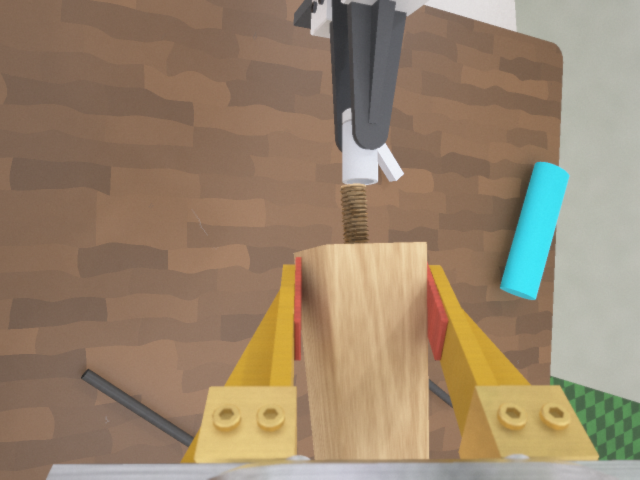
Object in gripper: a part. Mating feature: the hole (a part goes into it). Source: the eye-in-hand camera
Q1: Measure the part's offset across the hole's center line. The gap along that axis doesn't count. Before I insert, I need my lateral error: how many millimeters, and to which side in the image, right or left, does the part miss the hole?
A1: 2.3 mm, left
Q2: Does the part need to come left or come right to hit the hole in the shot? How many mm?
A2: Right, 2.3 mm
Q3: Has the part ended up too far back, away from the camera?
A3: No
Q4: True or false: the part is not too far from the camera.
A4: True
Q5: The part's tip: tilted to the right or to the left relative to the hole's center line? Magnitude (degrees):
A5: 3 degrees left
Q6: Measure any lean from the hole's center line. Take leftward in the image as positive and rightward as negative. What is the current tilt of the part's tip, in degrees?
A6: 3°
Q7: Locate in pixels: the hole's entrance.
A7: [360, 181]
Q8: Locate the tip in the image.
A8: [352, 186]
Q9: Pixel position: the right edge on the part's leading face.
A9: [365, 185]
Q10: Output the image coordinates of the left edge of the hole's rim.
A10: [346, 181]
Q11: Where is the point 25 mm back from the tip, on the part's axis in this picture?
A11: [357, 271]
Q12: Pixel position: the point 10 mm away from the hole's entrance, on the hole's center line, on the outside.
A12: [360, 211]
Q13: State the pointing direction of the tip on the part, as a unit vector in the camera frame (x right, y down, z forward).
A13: [-0.05, -1.00, 0.08]
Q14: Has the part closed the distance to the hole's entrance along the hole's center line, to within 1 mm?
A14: no
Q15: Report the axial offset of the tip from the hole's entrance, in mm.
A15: 5.7
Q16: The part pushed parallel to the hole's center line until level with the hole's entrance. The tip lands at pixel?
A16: [352, 167]
